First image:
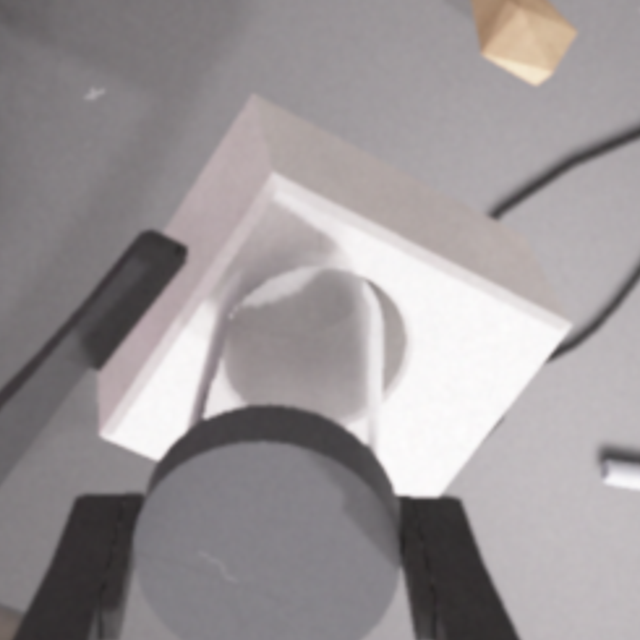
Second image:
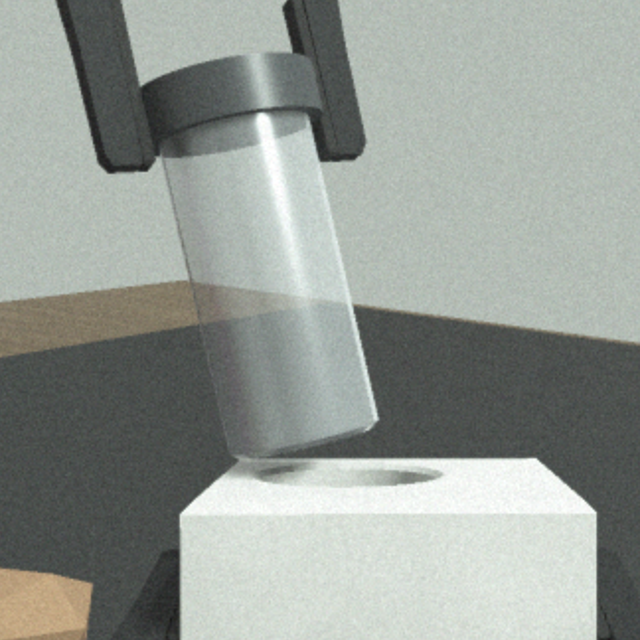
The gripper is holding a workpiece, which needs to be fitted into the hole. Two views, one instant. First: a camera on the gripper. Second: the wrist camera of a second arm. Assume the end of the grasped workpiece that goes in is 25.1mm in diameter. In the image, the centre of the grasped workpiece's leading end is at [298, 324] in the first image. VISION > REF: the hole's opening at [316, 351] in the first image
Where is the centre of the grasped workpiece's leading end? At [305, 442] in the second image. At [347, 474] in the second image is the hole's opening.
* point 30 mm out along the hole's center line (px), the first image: [346, 471]
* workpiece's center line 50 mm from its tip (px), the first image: [273, 507]
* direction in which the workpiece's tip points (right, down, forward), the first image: [0.06, -0.36, 0.93]
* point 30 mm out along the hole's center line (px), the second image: [347, 287]
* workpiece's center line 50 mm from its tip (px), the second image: [237, 146]
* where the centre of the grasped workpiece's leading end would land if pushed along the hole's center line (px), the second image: [305, 470]
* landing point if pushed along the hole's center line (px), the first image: [294, 308]
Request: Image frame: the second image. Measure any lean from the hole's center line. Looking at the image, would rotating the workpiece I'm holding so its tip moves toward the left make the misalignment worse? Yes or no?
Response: No
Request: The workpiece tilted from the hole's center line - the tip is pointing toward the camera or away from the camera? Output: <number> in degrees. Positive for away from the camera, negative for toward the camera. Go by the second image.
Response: -1
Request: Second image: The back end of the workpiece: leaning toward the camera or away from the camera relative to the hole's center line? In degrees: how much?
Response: away, 1 degree
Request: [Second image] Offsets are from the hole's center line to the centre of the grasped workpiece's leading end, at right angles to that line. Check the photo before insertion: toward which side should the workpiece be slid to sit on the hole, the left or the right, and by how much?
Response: The right, 6.9 mm
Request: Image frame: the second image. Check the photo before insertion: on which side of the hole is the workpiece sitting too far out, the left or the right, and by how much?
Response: The left, 6.9 mm
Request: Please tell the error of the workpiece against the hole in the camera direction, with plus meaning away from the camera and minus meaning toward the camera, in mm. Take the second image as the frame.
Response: +5.5 mm
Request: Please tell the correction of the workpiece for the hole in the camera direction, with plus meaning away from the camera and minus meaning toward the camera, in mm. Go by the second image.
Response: -5.5 mm
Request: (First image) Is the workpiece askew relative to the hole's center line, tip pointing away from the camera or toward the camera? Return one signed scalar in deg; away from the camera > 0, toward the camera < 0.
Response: +9
